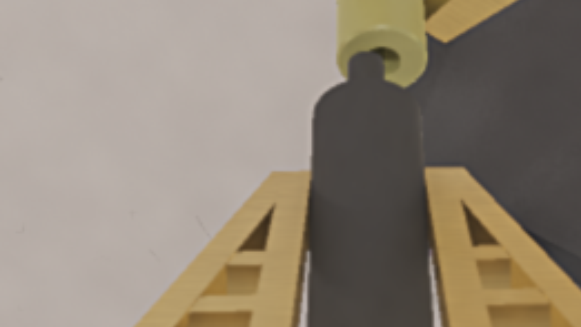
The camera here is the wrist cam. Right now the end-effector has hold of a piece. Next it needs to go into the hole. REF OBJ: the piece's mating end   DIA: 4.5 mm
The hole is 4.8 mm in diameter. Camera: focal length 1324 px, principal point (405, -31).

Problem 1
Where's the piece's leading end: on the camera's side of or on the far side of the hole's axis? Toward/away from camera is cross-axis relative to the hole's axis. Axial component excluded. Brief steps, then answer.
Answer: Leading end at (365, 63), hole at (381, 61)
Gap along the axis ≈ 1.1 mm
Pushed straight in, it lands at (365, 57)
Its miss has a component of 3.9 px towards the camera
Scale that way ≈ 6.02 px/mm
Offset = 3.9 / 6.02 = 0.6 mm
Answer: Camera's side
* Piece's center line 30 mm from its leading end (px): (369, 259)
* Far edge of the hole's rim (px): (382, 75)
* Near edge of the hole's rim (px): (381, 46)
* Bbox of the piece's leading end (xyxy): [347, 50, 384, 77]
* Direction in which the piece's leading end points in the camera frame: [-0.03, -0.62, 0.78]
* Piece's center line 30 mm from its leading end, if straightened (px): (369, 259)
